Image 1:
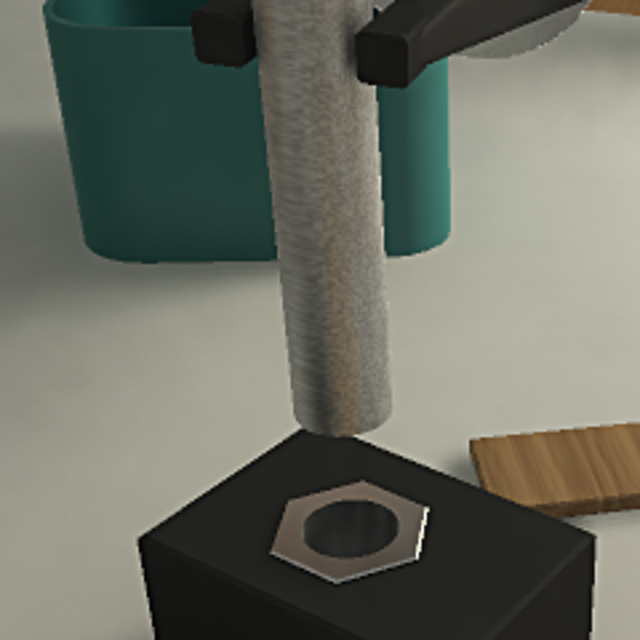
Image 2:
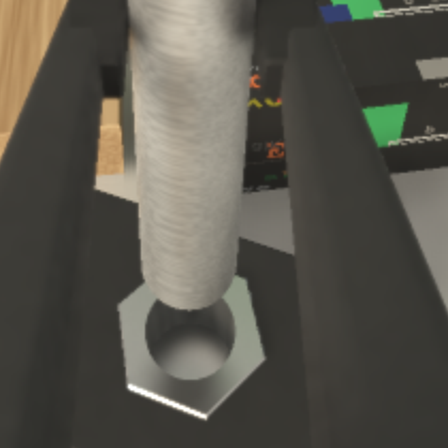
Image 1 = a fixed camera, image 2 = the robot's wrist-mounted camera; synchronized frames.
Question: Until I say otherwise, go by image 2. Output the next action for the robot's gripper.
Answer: It's lined up and straight, so slide it straight in.
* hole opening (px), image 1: (350, 528)
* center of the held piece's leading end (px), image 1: (343, 409)
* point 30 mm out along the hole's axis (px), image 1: (340, 387)
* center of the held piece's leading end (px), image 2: (188, 260)
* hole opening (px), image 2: (190, 329)
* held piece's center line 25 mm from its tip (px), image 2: (189, 178)
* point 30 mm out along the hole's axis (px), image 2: (190, 246)
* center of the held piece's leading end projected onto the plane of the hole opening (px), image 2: (188, 329)
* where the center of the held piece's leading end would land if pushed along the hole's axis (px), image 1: (352, 528)
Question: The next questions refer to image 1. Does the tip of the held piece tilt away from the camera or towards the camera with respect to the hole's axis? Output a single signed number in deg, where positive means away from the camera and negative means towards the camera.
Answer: 0
